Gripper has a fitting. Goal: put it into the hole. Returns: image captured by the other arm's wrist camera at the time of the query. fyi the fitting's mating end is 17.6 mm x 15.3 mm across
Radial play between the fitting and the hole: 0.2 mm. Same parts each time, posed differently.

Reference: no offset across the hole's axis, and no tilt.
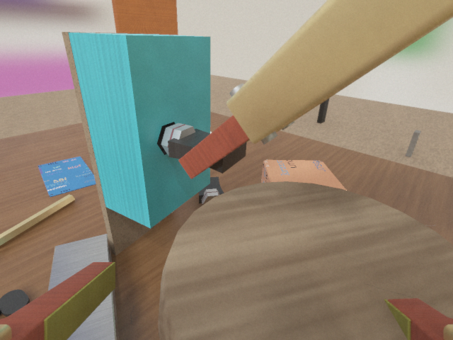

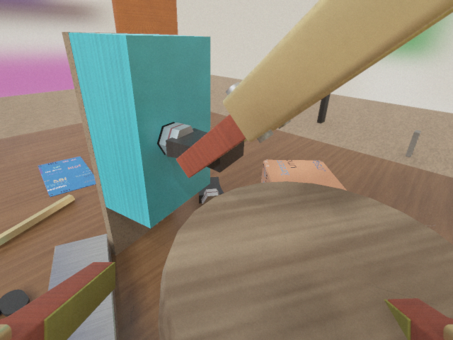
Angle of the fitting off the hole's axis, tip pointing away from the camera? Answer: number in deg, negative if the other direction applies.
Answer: 0
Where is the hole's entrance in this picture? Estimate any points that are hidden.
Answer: [169, 138]
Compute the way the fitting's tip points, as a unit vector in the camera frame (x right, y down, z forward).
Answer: [-0.86, -0.25, 0.44]

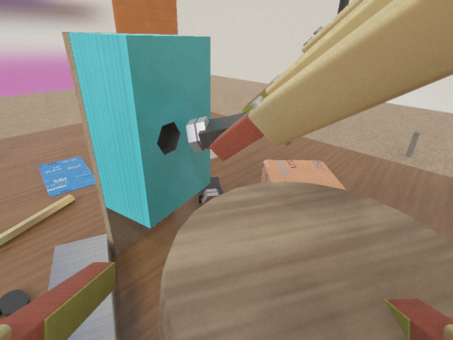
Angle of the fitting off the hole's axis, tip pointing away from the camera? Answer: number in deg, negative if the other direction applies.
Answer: -15
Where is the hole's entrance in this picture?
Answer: [169, 138]
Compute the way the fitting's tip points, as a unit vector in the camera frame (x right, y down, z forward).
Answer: [-0.96, 0.17, 0.20]

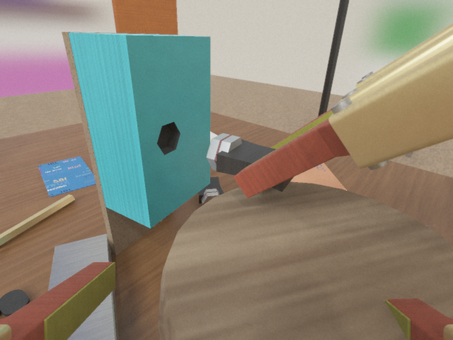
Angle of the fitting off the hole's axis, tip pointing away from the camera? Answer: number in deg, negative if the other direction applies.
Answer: 0
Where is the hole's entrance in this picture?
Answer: [169, 138]
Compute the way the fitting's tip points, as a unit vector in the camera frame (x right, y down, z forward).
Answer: [-0.86, -0.25, 0.44]

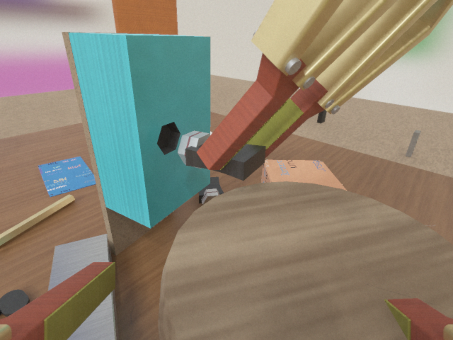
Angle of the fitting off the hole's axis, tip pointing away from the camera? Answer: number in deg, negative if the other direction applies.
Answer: 1
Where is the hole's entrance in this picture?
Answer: [169, 138]
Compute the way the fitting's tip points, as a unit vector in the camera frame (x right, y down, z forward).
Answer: [-0.86, -0.21, 0.46]

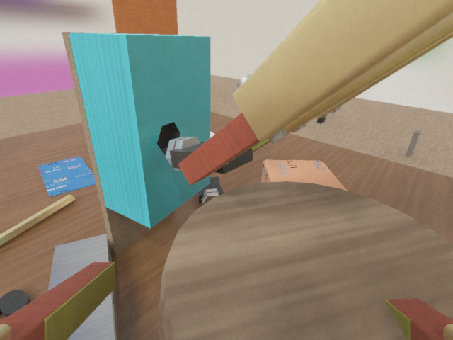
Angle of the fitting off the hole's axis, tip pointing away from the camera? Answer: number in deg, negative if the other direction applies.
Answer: 11
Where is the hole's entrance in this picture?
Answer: [169, 138]
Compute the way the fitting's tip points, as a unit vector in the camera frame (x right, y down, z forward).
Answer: [-0.80, -0.08, 0.60]

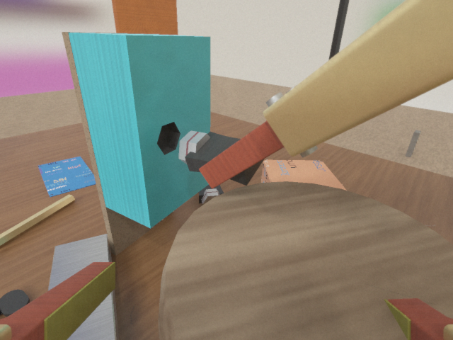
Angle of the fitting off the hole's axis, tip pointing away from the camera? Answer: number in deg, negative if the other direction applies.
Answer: 1
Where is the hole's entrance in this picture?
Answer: [169, 138]
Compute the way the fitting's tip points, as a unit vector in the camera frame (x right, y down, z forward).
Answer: [-0.86, -0.20, 0.46]

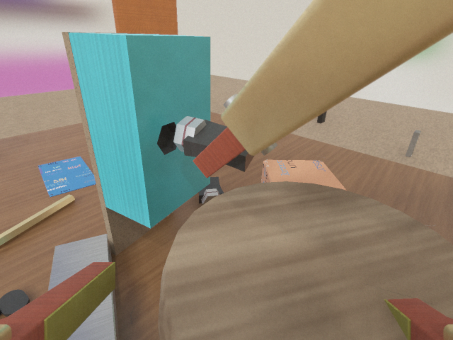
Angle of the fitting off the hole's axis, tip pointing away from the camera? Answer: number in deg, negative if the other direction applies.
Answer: -9
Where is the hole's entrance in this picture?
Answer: [169, 138]
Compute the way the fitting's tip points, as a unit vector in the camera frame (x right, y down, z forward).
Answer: [-0.92, -0.25, 0.30]
